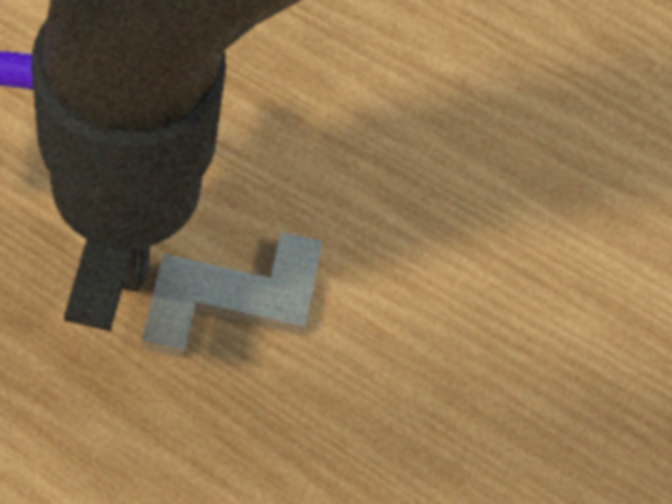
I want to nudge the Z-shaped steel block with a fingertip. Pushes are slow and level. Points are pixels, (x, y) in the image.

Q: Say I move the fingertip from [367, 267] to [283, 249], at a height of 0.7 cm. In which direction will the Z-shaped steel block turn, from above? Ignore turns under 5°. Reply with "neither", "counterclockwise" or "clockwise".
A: counterclockwise
